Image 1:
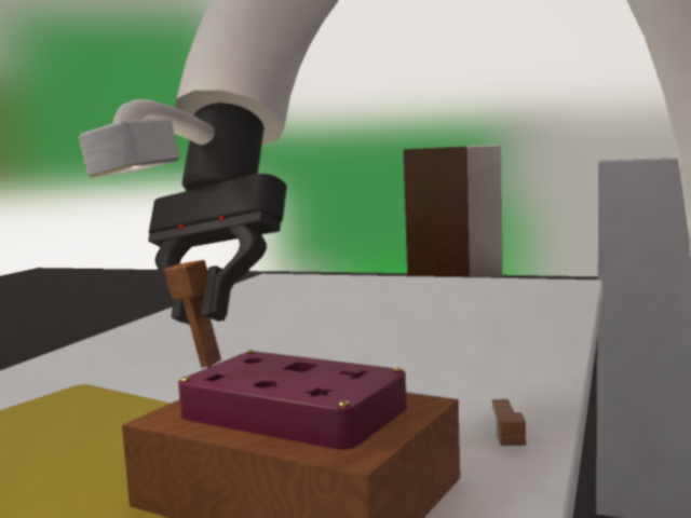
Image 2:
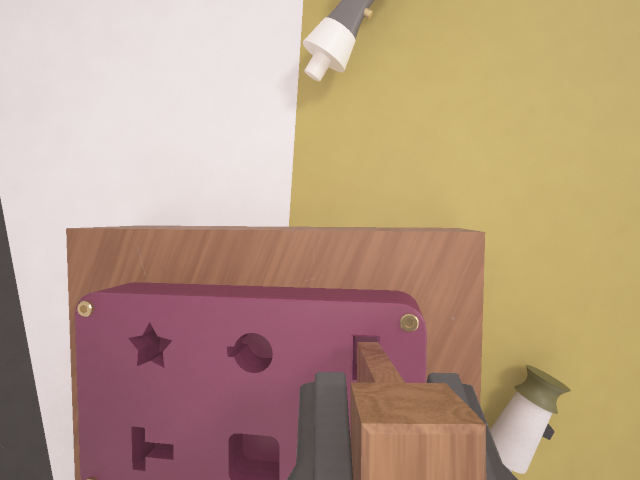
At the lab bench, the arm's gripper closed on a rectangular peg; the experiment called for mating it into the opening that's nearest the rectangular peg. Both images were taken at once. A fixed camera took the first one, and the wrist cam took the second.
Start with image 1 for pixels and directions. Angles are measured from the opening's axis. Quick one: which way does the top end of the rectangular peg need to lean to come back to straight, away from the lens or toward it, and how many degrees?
Toward the lens, 2°
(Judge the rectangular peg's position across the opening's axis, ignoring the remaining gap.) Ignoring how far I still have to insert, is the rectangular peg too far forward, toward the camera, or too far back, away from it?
It's too far forward.
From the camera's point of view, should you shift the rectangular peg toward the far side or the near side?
The far side
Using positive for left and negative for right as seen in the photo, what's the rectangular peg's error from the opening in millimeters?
+2 mm
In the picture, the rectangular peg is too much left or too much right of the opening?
Too much left
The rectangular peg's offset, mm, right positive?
-2 mm
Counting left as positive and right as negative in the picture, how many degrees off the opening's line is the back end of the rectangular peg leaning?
10°
